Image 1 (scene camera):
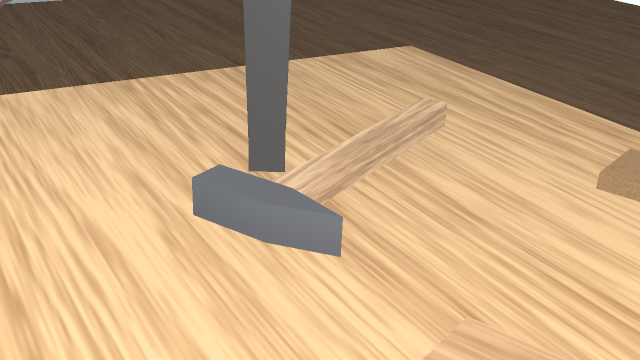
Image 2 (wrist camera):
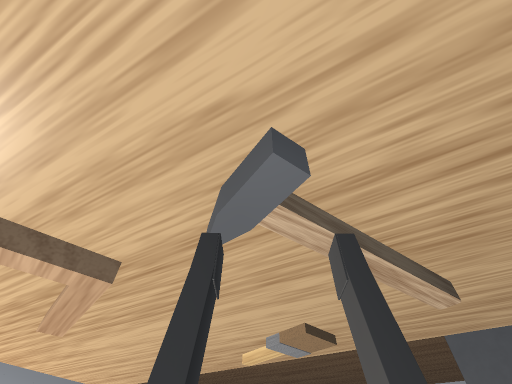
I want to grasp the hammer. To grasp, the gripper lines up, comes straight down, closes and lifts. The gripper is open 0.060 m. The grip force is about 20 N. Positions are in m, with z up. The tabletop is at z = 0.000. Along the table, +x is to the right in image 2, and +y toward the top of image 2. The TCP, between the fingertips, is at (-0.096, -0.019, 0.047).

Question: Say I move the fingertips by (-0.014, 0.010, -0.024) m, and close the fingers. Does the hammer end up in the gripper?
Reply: Yes.

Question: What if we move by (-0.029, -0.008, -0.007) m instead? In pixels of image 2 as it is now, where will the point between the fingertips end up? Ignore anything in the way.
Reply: (226, 241)

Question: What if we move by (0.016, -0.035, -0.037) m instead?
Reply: (293, 231)

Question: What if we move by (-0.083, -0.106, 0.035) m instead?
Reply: (157, 371)

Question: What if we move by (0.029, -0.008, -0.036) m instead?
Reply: (316, 207)
